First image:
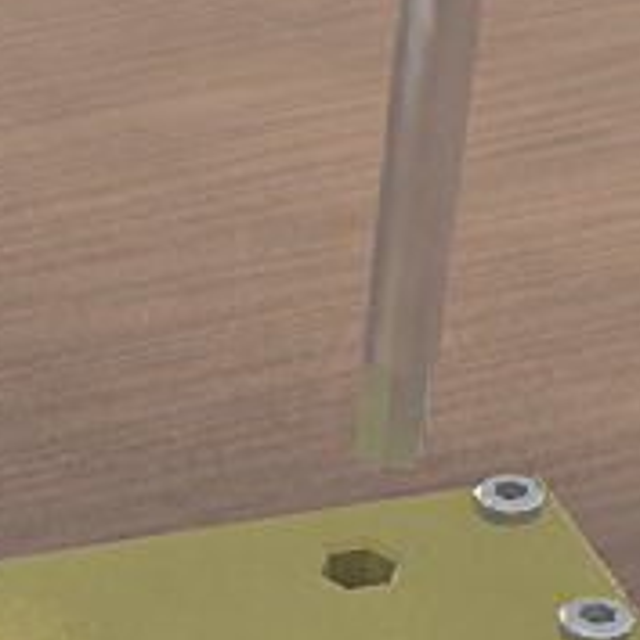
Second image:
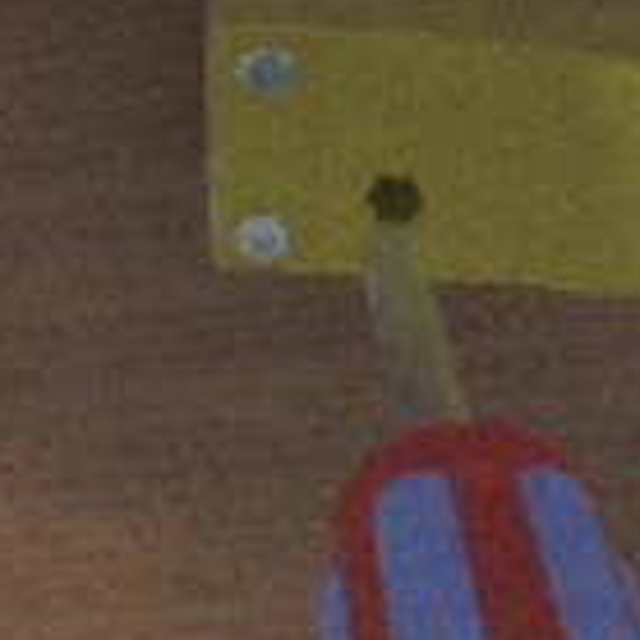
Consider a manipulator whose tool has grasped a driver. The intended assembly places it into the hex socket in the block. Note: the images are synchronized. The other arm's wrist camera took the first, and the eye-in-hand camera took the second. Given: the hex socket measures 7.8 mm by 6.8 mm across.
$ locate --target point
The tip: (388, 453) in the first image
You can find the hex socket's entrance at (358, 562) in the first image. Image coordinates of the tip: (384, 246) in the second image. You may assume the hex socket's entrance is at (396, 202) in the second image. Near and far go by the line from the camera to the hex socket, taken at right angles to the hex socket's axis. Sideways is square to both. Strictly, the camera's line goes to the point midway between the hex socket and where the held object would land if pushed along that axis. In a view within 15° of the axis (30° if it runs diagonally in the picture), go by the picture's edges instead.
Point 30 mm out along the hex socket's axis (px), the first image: (379, 269)
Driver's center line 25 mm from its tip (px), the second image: (412, 342)
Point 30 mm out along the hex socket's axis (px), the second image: (442, 305)
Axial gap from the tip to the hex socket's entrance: 10.2 mm
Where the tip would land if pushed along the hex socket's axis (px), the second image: (372, 215)
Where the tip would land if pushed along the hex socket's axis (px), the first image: (381, 547)
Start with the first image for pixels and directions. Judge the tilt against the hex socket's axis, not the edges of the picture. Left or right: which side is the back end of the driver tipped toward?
Right
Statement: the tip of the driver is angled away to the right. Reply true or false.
false
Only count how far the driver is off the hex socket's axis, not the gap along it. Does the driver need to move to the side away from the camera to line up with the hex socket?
No
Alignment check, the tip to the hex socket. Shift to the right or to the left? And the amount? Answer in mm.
2.0 mm left
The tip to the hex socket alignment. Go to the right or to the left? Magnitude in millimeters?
2.0 mm left
